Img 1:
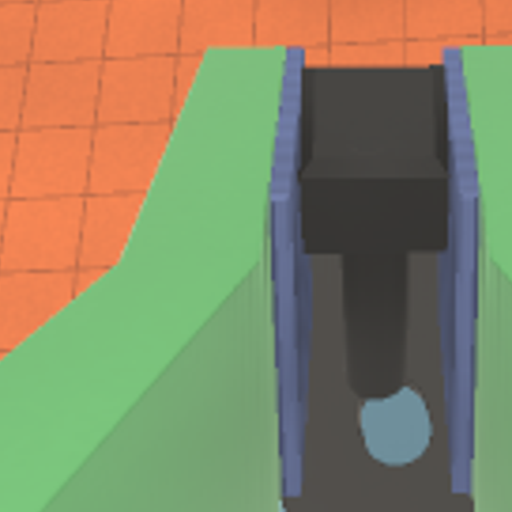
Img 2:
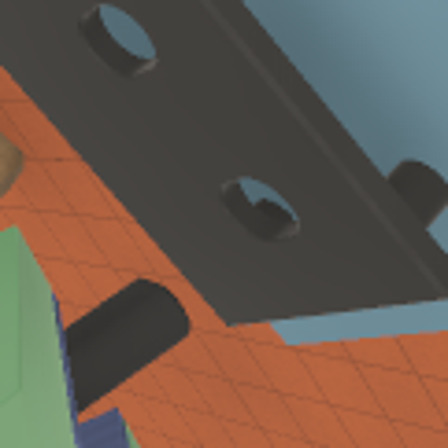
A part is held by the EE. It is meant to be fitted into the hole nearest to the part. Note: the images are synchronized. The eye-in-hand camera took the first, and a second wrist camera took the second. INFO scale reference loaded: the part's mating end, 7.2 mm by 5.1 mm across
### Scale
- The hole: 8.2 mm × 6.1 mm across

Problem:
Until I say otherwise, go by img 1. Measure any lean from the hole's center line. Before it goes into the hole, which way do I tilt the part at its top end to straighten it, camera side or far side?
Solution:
Camera side

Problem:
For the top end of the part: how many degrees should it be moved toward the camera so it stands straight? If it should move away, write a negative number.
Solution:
+7.6°

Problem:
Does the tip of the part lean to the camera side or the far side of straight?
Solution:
It leans to the camera side, by 7.6°.

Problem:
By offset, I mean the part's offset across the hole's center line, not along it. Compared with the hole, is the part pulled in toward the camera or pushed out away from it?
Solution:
Pushed out

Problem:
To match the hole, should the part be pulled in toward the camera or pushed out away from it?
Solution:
Pulled in

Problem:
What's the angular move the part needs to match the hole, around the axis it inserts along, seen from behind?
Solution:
13.5 degrees counterclockwise

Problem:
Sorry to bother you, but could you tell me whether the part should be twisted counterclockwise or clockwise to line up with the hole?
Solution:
Counterclockwise

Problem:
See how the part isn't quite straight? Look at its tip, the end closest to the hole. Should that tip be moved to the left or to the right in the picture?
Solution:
Right
